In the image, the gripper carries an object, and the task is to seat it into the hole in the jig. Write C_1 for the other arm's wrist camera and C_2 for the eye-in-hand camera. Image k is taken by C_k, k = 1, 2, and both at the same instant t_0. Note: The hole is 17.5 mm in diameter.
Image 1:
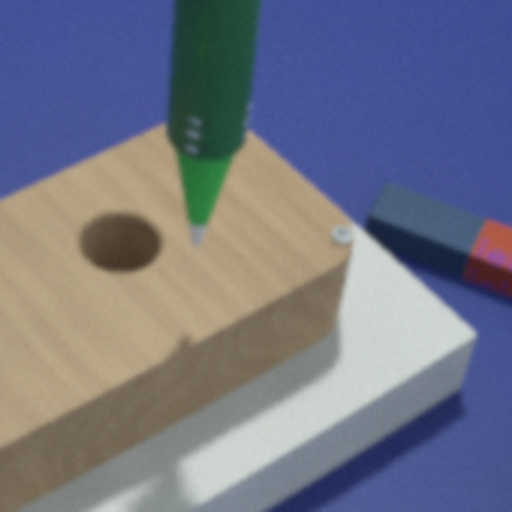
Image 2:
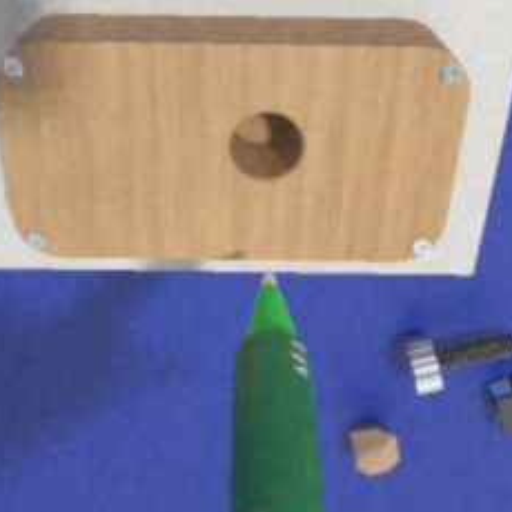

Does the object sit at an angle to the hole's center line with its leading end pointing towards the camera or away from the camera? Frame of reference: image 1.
away

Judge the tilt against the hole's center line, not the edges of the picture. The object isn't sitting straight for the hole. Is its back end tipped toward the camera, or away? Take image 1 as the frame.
Toward

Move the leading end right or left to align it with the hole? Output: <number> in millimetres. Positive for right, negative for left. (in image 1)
-16

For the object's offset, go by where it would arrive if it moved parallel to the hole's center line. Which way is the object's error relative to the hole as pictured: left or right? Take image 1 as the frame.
Right

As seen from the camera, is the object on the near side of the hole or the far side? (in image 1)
near

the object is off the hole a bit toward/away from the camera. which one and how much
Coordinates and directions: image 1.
toward, 17 mm
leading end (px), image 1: (196, 244)
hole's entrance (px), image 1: (120, 241)
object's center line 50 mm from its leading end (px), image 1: (213, 52)
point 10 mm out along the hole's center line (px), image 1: (122, 207)
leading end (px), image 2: (268, 271)
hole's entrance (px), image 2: (266, 147)
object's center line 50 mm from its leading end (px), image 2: (274, 433)
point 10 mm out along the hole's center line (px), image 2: (268, 165)
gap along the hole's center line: 18 mm
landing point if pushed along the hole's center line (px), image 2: (264, 232)
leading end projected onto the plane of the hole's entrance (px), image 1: (188, 306)
